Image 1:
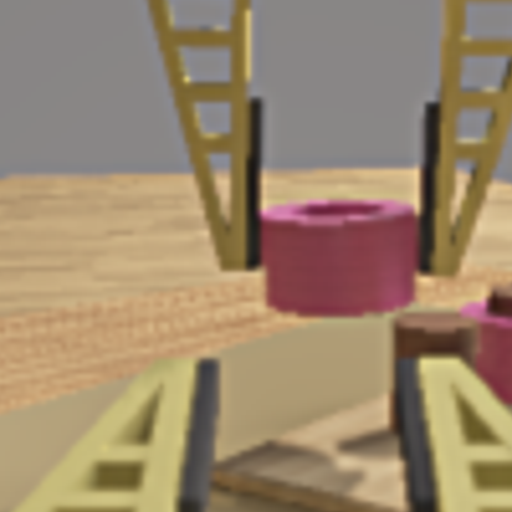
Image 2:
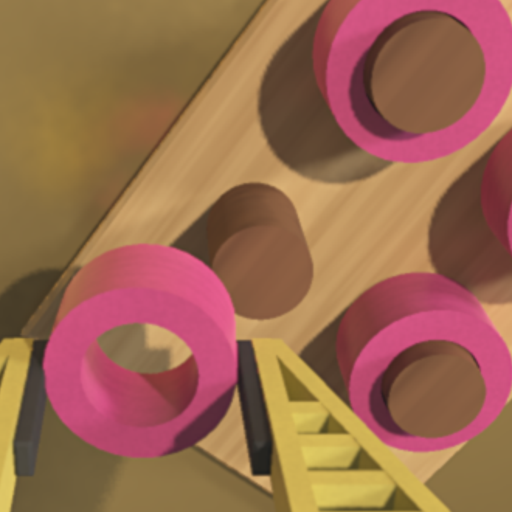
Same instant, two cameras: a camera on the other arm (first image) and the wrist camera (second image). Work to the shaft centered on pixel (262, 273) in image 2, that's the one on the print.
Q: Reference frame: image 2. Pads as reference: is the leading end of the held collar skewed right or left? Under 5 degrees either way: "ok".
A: ok

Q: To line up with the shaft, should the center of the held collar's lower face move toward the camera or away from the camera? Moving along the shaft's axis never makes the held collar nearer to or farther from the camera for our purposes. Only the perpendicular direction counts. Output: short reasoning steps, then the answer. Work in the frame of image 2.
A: Image 2: leading end at x=147, y=325, shaft at x=262, y=273
Image 1: leading end at x=340, y=301, shaft at x=435, y=320
Let g be the gap along the axis, d the offset away from image 2's camera, and s the offset to the right in image 2
s ≈ -17.8 mm
In image 2 it looks 3.9 mm out along the axis: 0.4 g + 0.91 d + 0.13 s = 3.9
In image 1 it looks 2.8 mm out along the axis: 0.98 g - 0.21 d + 0.04 s = 2.8
Solving: g = 4.6 mm, d = 4.8 mm
Final answer: toward

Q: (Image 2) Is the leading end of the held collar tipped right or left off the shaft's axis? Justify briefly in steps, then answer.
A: Leading end at x=147, y=325
10 mm back along its center line: x=142, y=356
If it were straight, that would be at x=145, y=356
The difference has a component of 3.3 px left
At about 7.06 px/mm, that's 3.3 / 7.06 = 0.5 mm
Its tail end leans asin(0.5 / 10) = 3° that way, so its leading end points right
Final answer: right

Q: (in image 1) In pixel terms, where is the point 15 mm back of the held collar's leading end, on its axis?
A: x=337, y=214

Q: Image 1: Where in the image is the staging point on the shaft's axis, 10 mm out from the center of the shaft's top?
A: x=437, y=264

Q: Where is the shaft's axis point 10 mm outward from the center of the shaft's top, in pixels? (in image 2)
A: x=267, y=301

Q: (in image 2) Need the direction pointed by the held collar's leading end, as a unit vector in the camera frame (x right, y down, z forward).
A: [0.07, -0.49, 0.87]

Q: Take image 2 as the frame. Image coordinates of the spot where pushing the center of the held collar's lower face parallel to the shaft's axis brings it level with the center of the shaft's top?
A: x=147, y=312

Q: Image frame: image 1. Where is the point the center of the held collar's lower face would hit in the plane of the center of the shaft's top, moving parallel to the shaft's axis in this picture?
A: x=340, y=327

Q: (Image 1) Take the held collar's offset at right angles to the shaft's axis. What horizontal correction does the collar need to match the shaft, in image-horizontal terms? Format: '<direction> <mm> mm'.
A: right 16.7 mm
